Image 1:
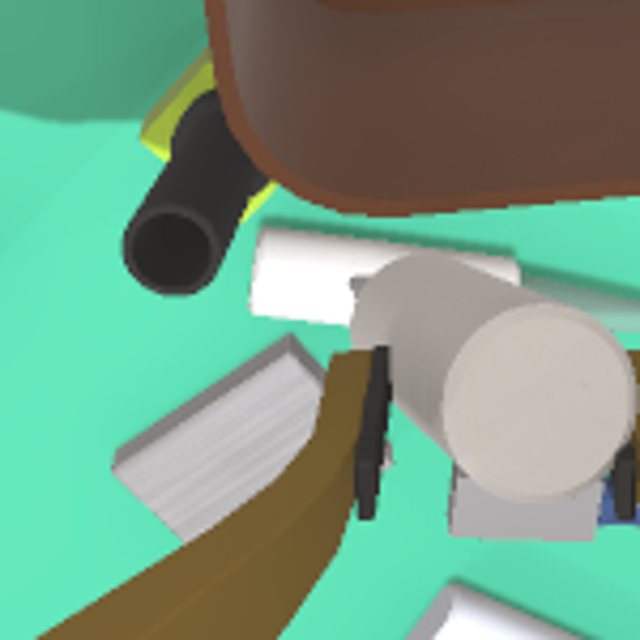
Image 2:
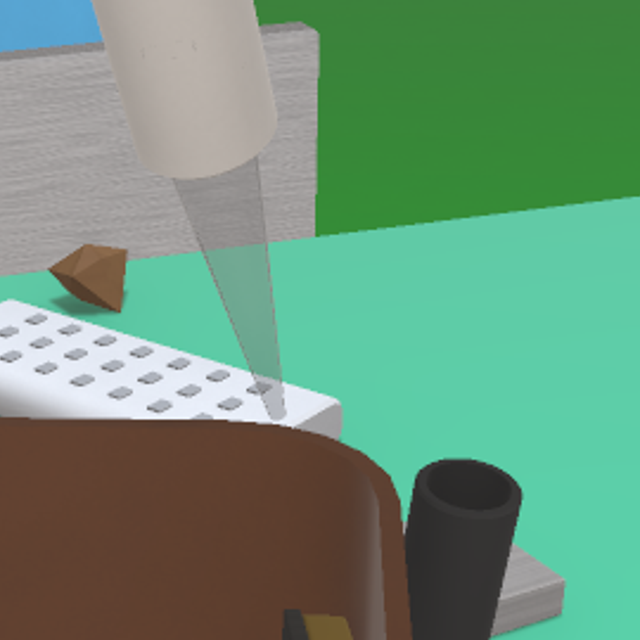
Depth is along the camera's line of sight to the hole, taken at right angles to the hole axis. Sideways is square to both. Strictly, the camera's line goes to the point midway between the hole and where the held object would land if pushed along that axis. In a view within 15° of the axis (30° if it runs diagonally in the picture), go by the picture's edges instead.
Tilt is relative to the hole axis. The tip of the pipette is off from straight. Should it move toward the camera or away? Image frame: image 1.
toward
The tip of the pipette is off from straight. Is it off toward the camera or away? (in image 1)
away
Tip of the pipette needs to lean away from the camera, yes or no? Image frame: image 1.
No
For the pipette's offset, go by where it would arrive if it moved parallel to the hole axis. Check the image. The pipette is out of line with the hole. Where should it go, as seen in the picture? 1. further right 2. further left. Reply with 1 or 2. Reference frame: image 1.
2
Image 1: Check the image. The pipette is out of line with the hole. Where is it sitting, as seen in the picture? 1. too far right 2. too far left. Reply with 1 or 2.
1
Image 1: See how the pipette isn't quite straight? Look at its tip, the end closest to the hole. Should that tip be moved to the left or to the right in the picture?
Right
